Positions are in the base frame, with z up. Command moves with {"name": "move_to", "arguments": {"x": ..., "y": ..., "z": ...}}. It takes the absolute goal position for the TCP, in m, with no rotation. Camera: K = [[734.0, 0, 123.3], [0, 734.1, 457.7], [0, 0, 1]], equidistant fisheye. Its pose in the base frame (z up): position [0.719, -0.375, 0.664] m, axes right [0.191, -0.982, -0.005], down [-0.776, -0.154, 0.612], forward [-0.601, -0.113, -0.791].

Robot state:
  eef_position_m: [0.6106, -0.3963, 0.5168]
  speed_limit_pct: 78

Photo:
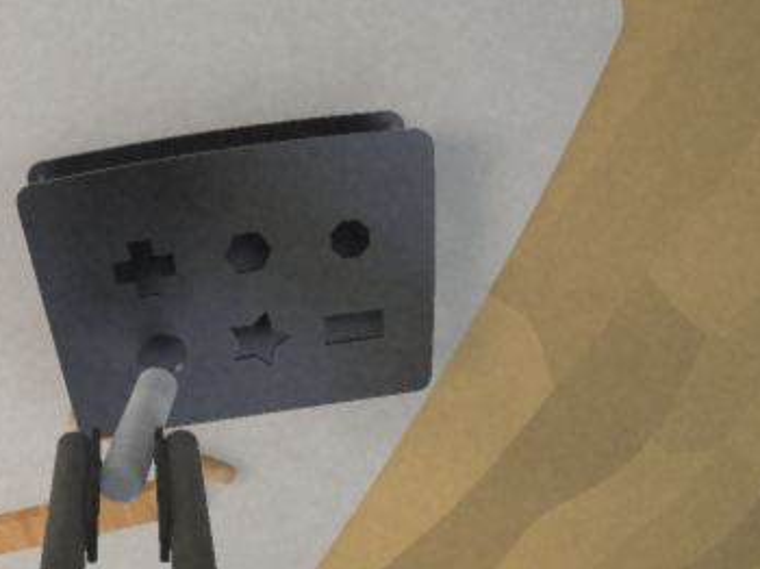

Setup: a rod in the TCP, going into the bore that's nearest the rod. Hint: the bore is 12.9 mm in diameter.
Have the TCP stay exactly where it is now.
{"name": "move_to", "arguments": {"x": 0.6106, "y": -0.3963, "z": 0.5168}}
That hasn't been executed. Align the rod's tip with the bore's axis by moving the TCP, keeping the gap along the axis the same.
{"name": "move_to", "arguments": {"x": 0.6139, "y": -0.3967, "z": 0.5168}}
